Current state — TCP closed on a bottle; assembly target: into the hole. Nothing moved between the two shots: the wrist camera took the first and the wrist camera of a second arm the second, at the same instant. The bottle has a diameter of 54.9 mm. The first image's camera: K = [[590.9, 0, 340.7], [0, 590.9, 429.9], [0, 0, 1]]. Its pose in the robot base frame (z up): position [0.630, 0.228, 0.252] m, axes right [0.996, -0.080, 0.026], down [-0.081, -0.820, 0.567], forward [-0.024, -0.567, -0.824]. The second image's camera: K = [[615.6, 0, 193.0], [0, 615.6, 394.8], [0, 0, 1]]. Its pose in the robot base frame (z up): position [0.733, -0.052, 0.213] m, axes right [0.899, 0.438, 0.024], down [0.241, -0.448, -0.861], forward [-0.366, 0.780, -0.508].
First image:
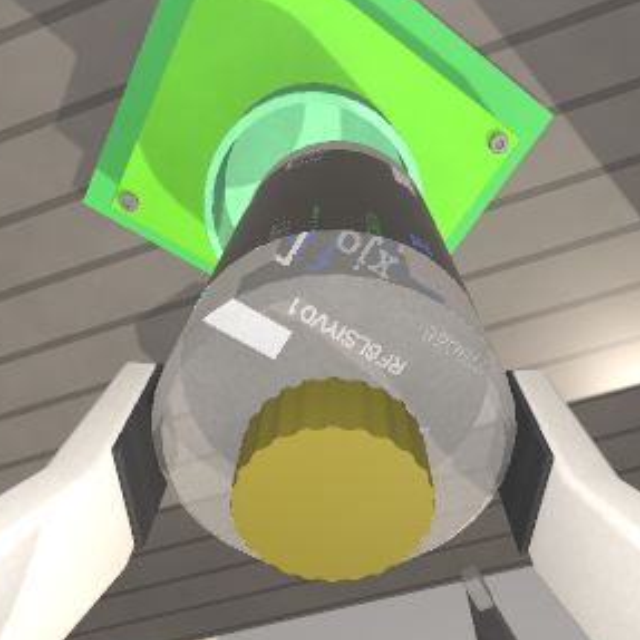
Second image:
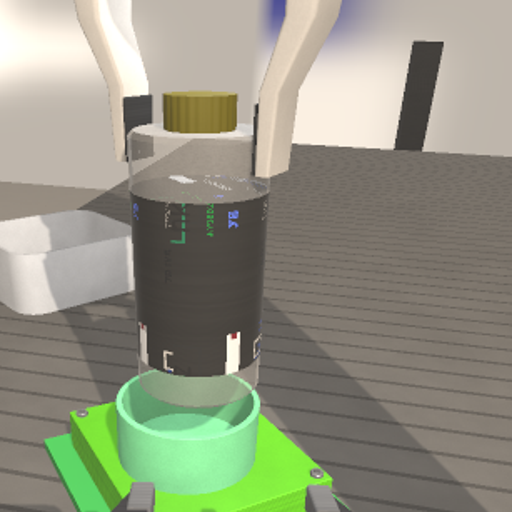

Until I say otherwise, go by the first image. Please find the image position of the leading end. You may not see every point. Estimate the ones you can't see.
[337, 240]
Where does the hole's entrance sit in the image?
[314, 217]
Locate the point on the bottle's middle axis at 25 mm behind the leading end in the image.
[337, 268]
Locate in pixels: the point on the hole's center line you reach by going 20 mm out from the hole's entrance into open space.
[313, 236]
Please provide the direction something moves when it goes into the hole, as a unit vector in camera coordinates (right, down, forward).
[-0.03, -0.57, 0.82]
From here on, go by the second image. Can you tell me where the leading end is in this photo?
[198, 379]
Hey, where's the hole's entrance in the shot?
[188, 398]
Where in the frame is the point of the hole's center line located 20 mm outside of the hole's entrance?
[189, 361]
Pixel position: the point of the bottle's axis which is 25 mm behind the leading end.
[198, 330]
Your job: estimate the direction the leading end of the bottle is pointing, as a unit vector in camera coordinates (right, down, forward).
[0.00, 0.87, 0.50]
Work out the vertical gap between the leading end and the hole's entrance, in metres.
0.0139
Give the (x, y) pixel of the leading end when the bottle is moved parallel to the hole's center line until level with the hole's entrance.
[197, 405]
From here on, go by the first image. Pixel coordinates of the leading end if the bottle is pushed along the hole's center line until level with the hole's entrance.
[336, 227]
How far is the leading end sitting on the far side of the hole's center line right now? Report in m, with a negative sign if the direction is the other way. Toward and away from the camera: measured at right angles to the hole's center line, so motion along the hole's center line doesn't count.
0.0029
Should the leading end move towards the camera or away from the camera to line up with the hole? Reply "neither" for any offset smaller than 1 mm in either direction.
towards
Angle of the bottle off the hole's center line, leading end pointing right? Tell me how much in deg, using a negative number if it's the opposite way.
2
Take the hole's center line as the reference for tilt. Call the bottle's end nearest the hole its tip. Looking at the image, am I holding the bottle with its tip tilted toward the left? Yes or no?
No
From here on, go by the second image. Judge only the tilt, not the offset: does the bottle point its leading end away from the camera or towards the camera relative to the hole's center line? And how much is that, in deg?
1 degree towards
